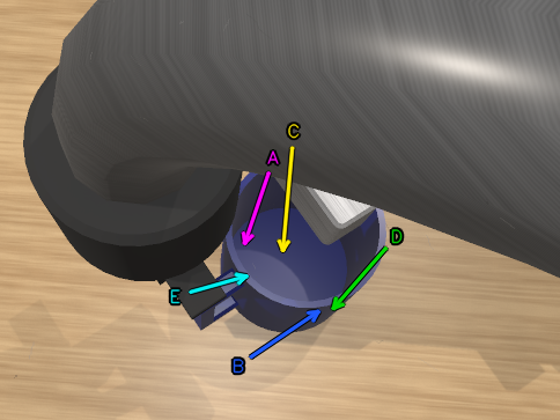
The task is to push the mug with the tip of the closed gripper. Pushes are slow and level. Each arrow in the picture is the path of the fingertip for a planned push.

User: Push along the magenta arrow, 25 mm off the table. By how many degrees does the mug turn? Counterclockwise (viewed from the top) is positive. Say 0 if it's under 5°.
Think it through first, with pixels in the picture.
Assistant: The push goes from [268, 173] to [244, 243].
In the picture, it goes mostly down.
The center of mass is at [284, 258]. Projected to the push's height, it's at [281, 264].
The push's line passes left of the center of mass.
Pushing down, left of the center of mass, turns it counterclockwise.
Answer: 32
